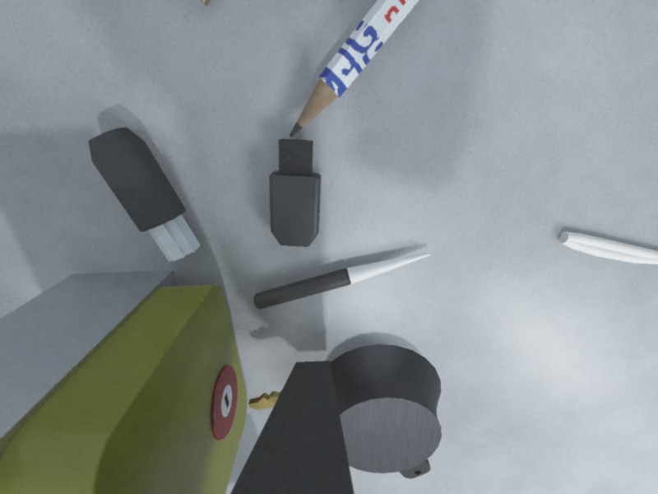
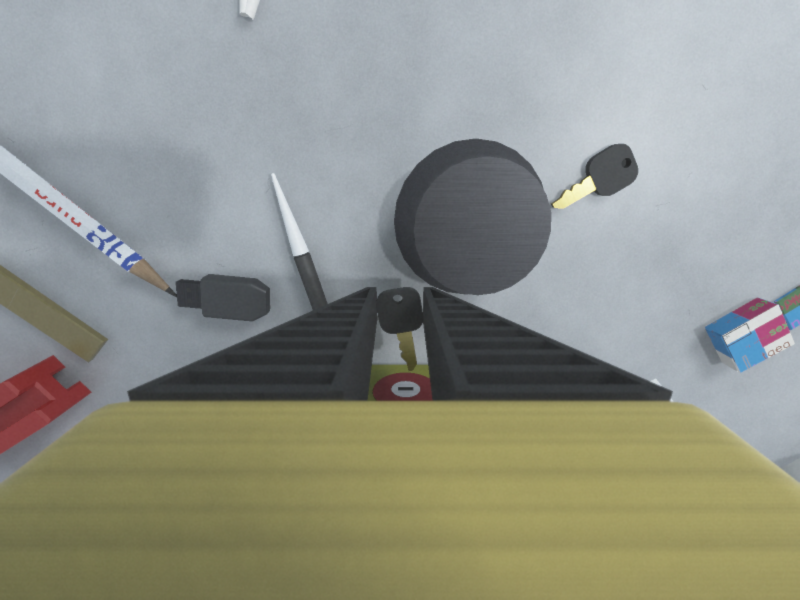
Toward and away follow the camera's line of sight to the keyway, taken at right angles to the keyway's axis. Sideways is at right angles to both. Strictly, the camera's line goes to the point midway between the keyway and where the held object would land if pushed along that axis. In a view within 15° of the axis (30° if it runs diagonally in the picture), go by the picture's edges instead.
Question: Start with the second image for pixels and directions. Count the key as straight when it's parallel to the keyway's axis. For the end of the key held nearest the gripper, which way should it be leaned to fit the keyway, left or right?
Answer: right

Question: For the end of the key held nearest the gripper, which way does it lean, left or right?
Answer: left

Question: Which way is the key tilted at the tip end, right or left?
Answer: Right

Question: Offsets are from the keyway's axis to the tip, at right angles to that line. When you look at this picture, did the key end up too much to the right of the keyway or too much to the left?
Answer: right

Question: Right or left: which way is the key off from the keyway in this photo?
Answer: It's off to the right.

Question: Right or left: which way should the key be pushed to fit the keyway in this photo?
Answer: It should be pushed to the left.
